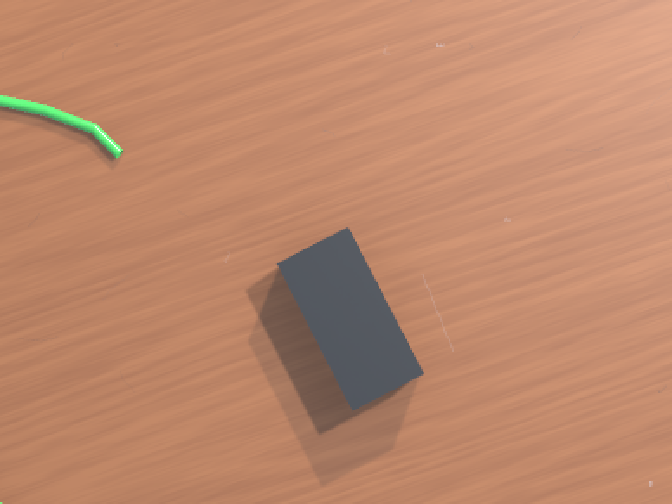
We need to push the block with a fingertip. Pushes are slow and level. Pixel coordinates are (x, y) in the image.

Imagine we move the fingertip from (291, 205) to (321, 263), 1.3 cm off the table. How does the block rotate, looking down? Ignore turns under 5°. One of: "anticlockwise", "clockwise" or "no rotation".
no rotation
